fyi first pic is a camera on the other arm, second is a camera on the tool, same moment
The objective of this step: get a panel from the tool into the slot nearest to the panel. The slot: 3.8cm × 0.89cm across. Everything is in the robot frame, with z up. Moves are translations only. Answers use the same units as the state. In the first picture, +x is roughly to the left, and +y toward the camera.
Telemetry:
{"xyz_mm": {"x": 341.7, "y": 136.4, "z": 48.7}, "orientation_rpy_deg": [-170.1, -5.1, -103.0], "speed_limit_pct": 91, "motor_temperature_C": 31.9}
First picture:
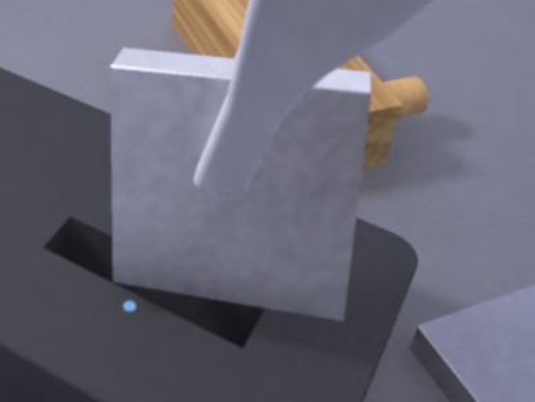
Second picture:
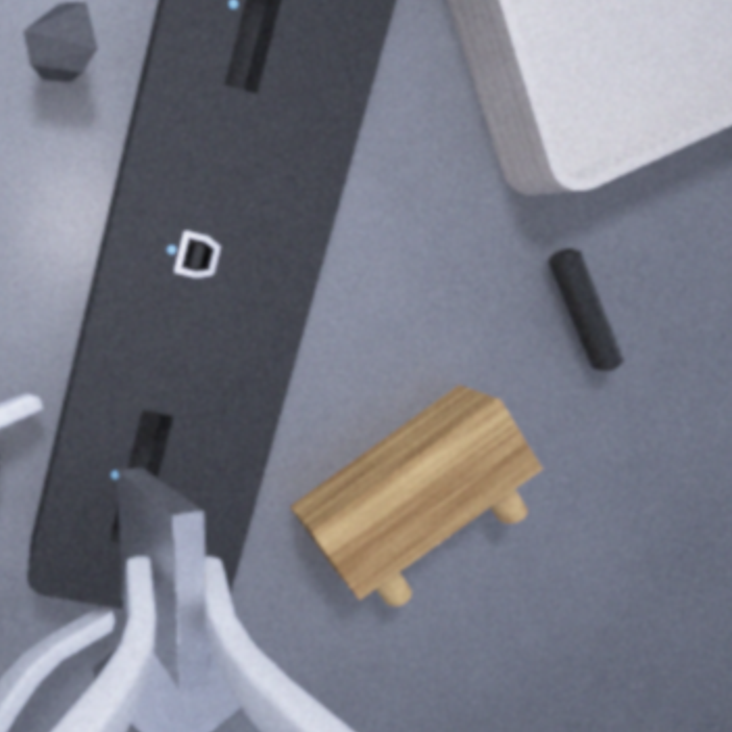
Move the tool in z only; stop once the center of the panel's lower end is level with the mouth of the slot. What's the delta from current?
{"x": 0.0, "y": 0.0, "z": -6.6}
